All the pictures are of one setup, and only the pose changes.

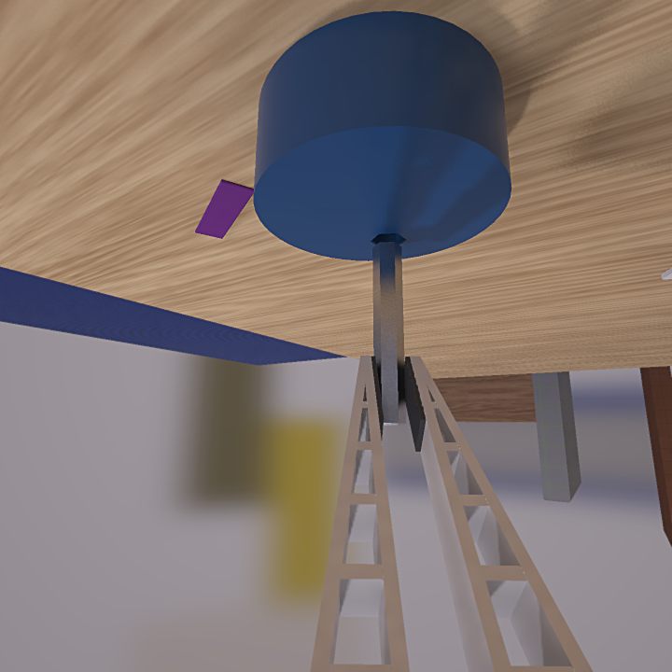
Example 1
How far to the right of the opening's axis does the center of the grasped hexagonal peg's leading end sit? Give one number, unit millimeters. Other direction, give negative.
-0.6
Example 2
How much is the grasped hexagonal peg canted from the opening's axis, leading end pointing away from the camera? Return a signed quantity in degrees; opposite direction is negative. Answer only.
0

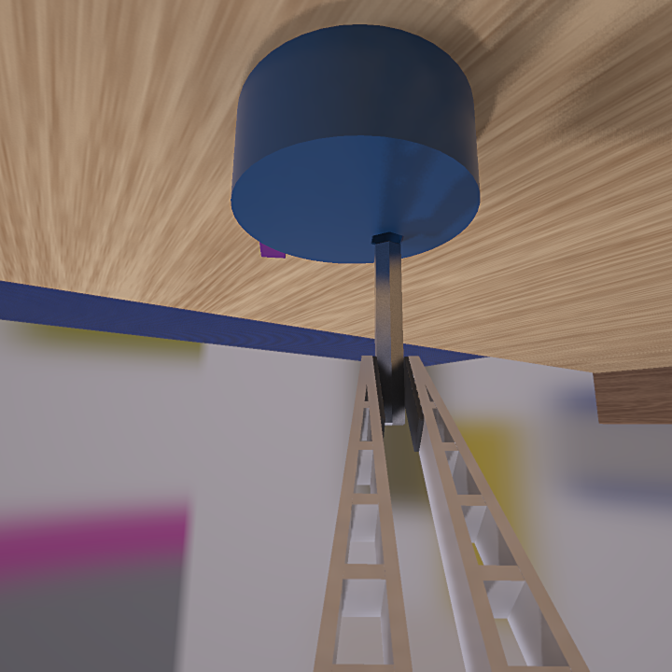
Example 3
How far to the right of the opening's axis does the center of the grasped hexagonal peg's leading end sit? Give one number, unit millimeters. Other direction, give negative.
0.0
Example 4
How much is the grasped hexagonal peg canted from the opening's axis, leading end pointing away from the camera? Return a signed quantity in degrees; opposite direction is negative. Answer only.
0

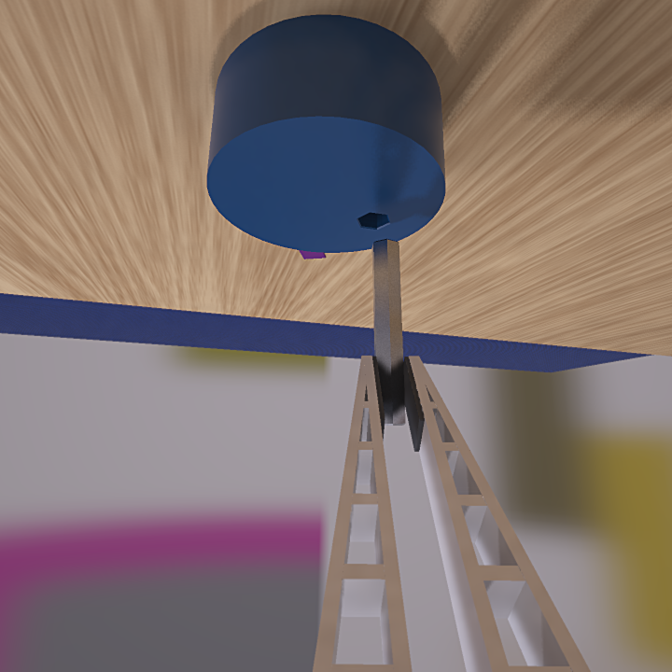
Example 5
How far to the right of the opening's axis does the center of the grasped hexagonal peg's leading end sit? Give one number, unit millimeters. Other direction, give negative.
+4.7
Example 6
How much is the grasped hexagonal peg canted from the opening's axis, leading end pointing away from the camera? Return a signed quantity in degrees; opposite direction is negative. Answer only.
-4

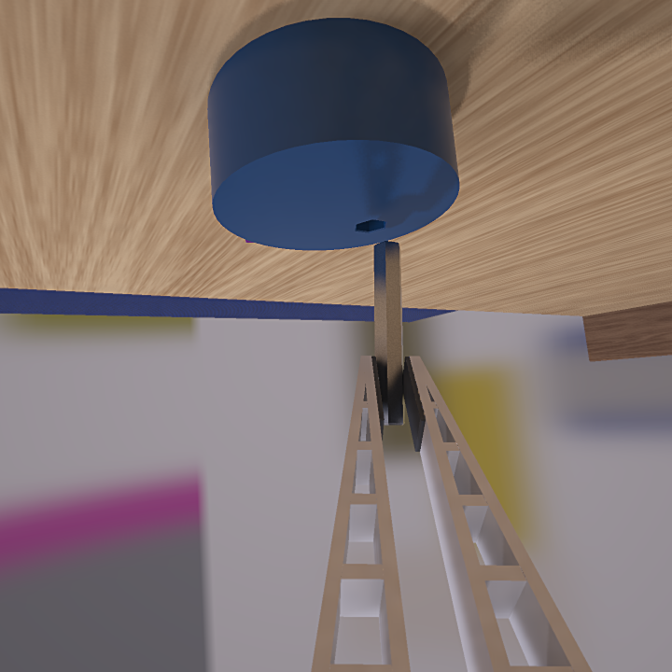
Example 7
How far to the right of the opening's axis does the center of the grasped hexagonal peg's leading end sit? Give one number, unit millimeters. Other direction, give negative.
+6.0
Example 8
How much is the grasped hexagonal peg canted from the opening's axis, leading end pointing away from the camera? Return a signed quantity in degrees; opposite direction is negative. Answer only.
+6

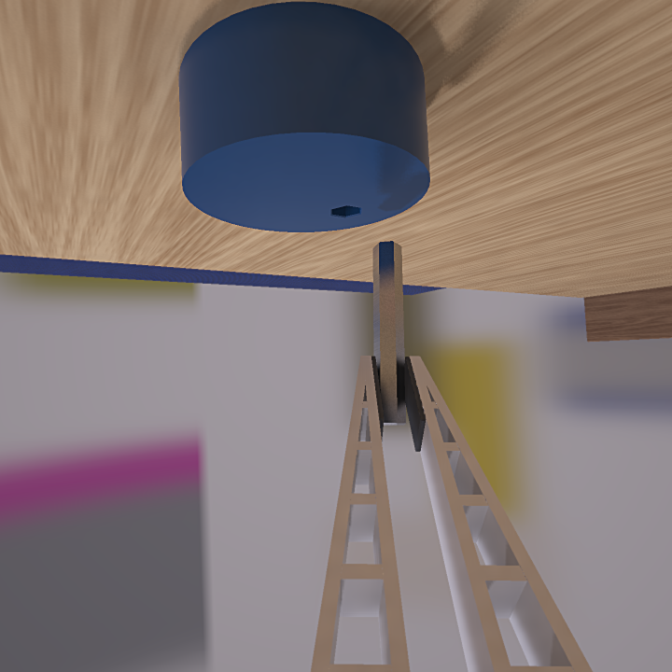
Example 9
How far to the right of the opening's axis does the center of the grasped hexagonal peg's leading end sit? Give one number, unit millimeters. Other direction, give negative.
+16.4
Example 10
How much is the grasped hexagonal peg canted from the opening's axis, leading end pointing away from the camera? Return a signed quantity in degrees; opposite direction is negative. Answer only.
+10

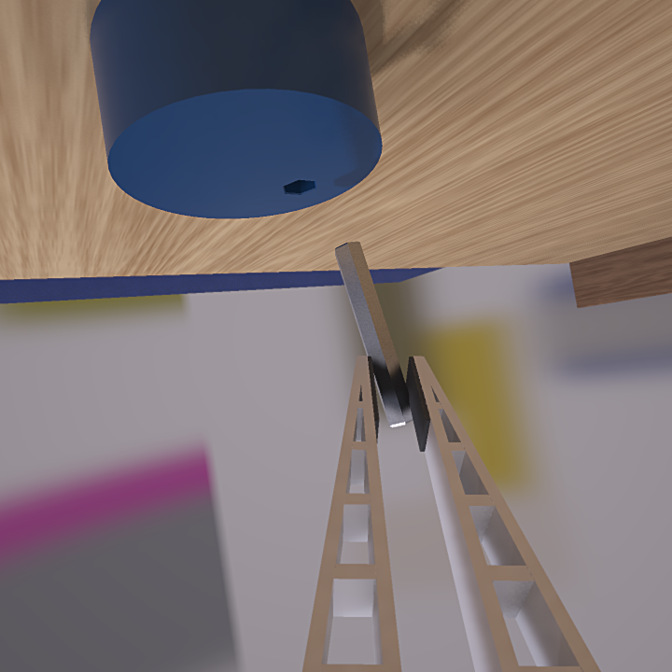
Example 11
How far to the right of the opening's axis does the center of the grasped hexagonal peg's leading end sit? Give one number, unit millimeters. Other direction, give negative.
+14.5
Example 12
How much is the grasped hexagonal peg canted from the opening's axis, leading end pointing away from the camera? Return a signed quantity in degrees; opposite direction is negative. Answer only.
+4

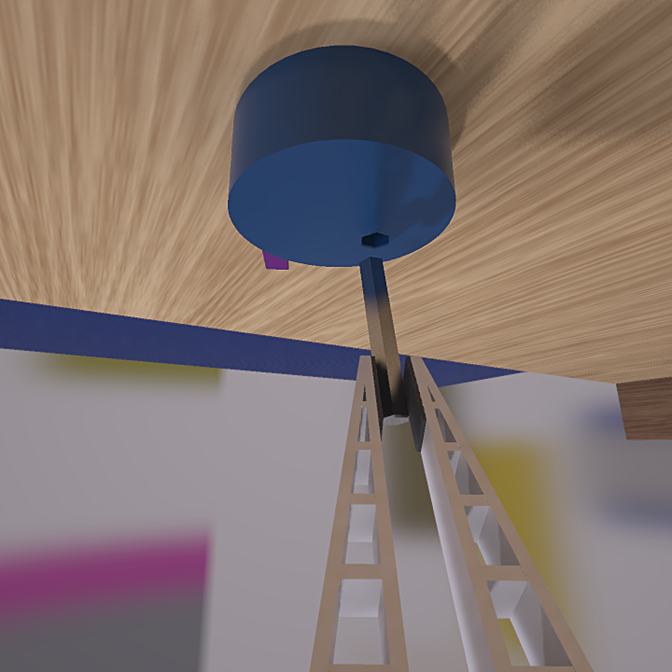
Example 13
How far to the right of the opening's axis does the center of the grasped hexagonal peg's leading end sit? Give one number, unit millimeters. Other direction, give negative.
-2.4
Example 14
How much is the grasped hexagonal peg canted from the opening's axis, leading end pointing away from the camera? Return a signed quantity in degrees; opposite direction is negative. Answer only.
+12

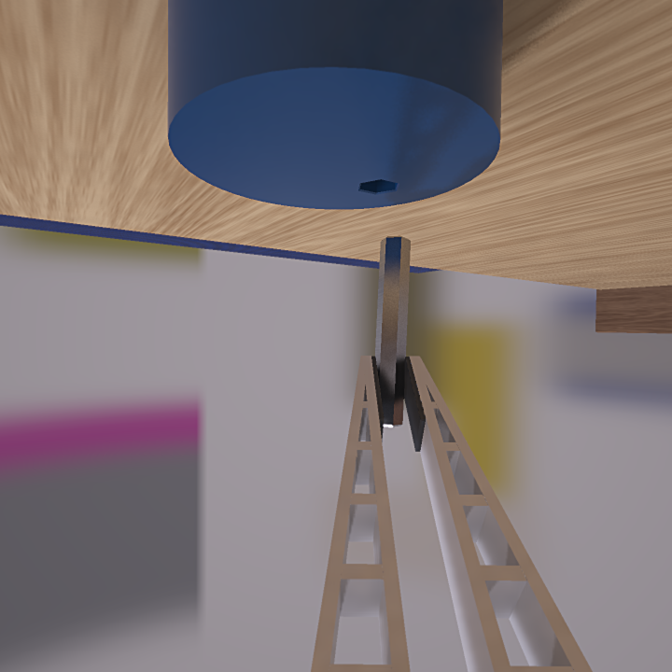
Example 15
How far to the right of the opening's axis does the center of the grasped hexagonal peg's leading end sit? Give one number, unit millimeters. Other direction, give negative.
+6.4
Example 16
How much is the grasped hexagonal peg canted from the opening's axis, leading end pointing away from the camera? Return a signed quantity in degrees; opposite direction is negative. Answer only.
+5
